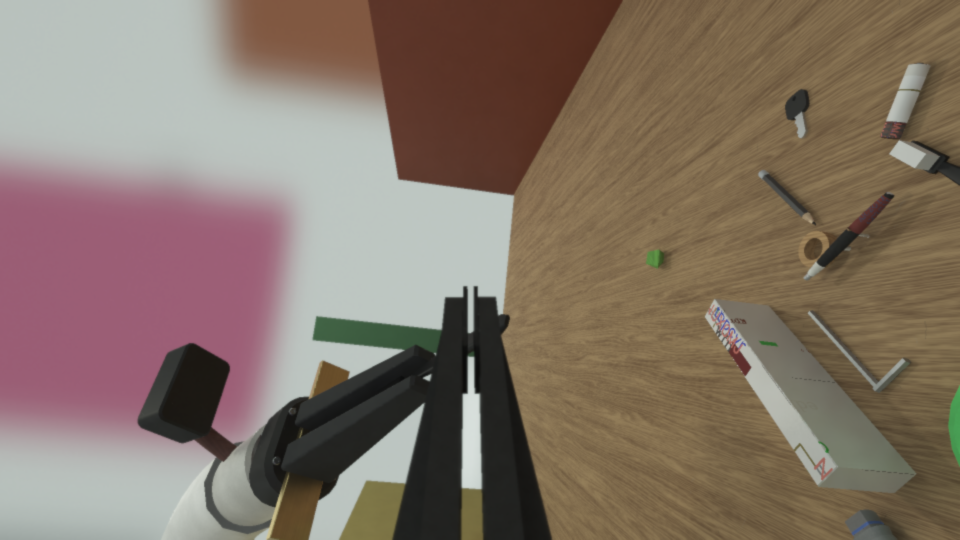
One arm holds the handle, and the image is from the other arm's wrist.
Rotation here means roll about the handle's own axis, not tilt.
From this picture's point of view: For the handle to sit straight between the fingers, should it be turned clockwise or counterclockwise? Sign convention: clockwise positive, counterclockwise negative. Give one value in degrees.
-15
